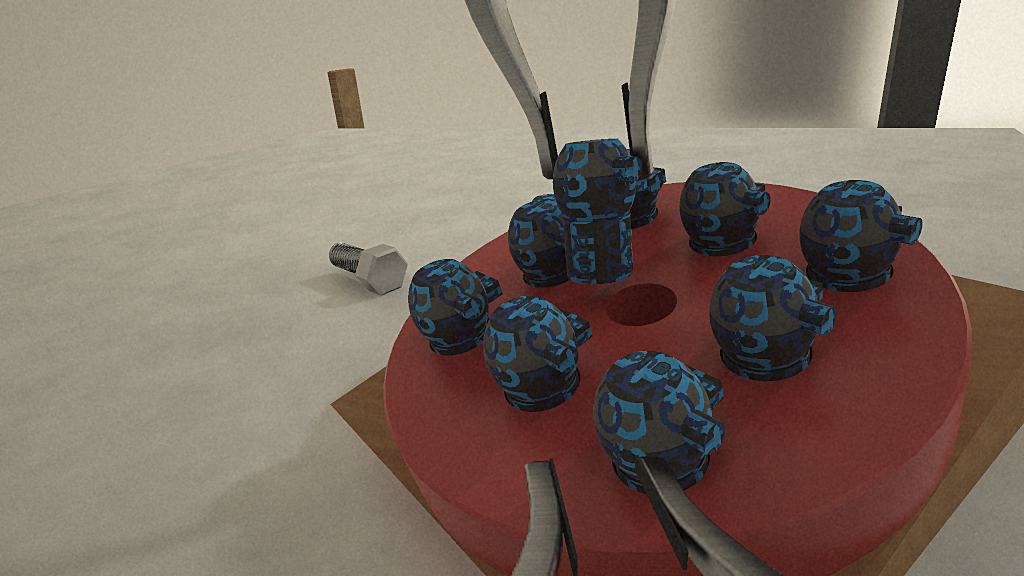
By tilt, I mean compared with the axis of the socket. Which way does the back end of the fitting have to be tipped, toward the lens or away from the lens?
Toward the lens
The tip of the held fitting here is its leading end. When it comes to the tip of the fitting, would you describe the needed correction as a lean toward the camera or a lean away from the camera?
Away
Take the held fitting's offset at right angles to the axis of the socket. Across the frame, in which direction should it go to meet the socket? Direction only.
right
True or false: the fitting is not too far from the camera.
False
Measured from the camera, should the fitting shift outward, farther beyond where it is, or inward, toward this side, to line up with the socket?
Inward
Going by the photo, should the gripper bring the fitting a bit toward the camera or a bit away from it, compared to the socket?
A bit toward the camera, 10.9 mm.
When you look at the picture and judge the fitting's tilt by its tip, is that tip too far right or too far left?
The tip is too far left.
